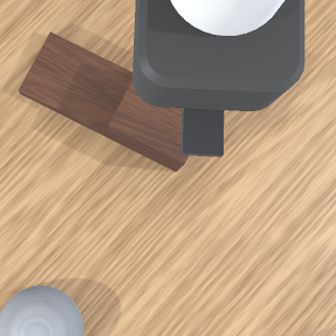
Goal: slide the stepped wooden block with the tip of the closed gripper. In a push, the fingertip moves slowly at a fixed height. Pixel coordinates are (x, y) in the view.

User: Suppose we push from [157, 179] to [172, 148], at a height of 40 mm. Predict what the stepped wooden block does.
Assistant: It slides, and turns counterclockwise by about 15° (seen from above).
